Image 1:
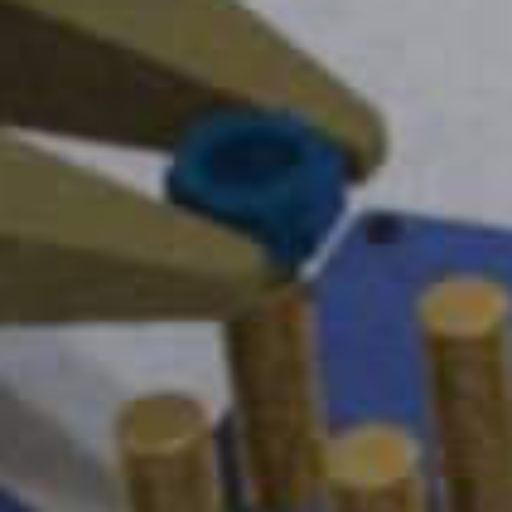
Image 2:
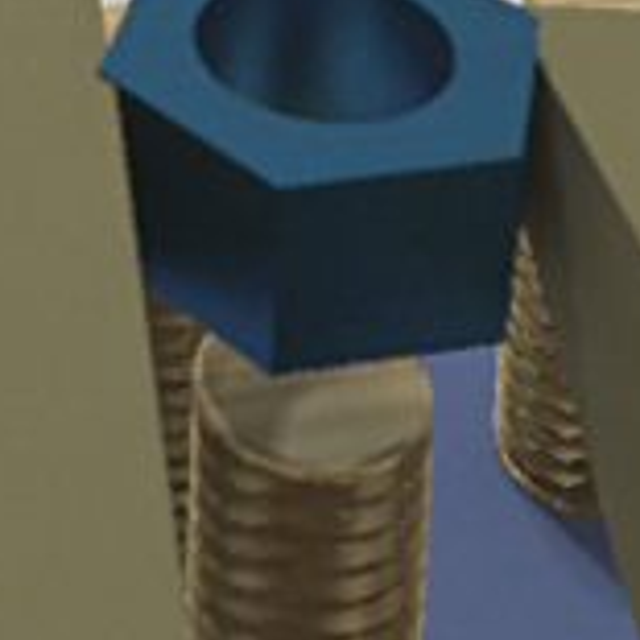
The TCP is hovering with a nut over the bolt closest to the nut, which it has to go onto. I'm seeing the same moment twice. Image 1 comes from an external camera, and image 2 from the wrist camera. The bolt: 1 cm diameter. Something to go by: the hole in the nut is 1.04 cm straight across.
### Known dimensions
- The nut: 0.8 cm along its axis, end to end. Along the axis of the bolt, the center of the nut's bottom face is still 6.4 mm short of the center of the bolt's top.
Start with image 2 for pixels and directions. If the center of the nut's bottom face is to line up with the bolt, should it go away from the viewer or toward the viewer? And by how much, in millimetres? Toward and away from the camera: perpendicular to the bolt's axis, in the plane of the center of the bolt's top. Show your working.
Image 2: lower end at (314, 224), bolt at (312, 375)
Image 1: lower end at (260, 225), bolt at (259, 272)
Let g be the gap along the axis, d the offset away from image 2's camera, and s the offset to the right in image 2
s ≈ -0.2 mm
In image 2 it looks 5.5 mm out along the axis: 0.75 g + 0.66 d = 5.5
In image 1 it looks 4.7 mm out along the axis: 0.81 g - 0.44 d - 0.38 s = 4.7
Solving: g = 6.3 mm, d = 1.1 mm
=> toward, 1.1 mm

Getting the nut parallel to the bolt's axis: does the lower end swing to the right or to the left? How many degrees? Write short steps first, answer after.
Lower end at (314, 224)
10 mm back along its center line: (324, 9)
If it were straight, that would be at (322, 9)
The difference has a component of 2.7 px to the right
At about 25.78 px/mm, that's 2.7 / 25.78 = 0.1 mm
Its back end leans asin(0.1 / 10) = 1° that way, so its lower end points to the left
=> right, 1°
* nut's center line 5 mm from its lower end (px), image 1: (255, 187)
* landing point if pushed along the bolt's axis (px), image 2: (309, 355)
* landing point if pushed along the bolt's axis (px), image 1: (267, 275)

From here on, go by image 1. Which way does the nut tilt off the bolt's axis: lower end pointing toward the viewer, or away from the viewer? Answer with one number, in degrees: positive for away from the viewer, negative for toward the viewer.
0

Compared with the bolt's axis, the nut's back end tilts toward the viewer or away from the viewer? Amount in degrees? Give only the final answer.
0°
